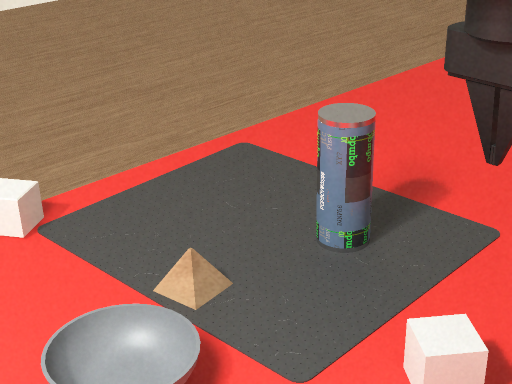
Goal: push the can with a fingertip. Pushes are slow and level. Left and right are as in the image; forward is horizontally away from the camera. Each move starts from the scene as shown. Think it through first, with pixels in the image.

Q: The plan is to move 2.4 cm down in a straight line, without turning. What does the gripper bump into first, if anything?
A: Path of the gripper's tip: (493, 163) to (490, 188)
Height above the table: 10.8 cm to 8.4 cm
Nothing is in the way.
Answer: Nothing

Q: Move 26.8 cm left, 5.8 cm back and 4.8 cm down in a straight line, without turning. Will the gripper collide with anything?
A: Path of the gripper's tip: (493, 163) to (180, 252)
Height above the table: 10.8 cm to 6.0 cm
Nothing is in the way.
Answer: No
